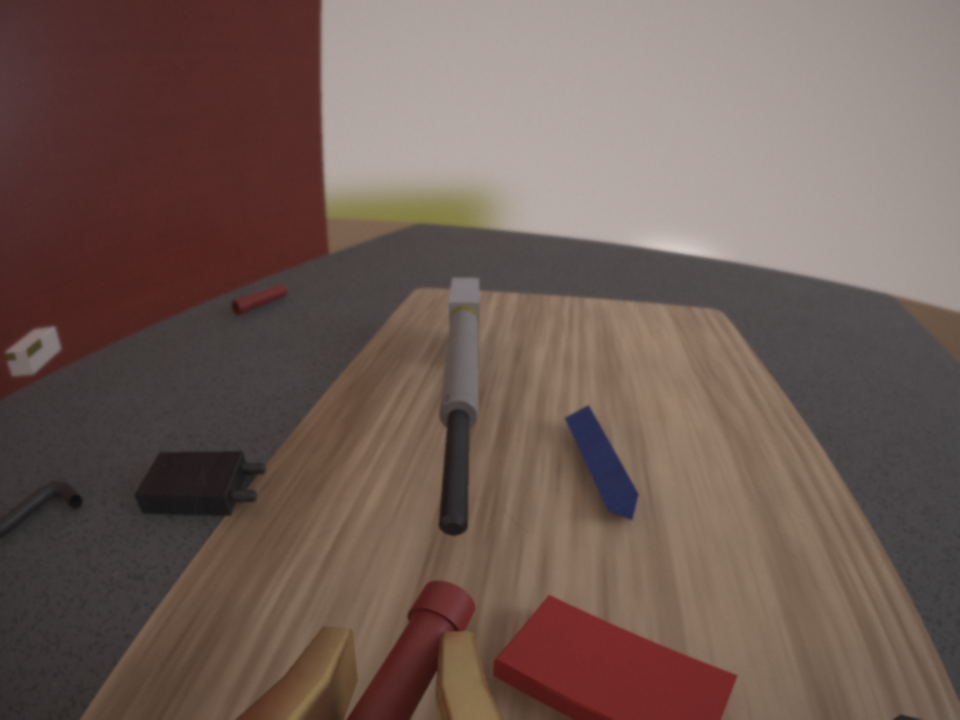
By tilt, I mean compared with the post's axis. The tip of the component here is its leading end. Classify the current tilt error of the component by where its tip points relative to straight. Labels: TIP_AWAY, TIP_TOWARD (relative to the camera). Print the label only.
TIP_TOWARD
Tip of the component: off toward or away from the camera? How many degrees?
Toward, 2°
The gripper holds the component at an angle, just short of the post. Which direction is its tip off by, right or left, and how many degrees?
Right, 21 degrees
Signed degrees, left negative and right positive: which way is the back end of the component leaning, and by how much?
-21°
